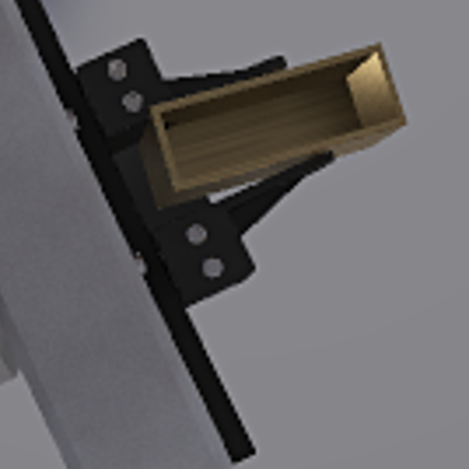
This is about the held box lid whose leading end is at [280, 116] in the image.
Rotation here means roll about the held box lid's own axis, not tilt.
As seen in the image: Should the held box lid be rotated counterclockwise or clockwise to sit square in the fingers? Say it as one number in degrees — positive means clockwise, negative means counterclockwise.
-8
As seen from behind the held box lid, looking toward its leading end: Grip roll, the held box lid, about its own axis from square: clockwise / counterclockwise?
counterclockwise
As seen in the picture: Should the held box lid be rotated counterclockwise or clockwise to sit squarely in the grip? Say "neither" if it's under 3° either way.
counterclockwise
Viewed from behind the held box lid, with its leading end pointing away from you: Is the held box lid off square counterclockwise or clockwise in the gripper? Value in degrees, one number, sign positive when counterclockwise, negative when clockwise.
8
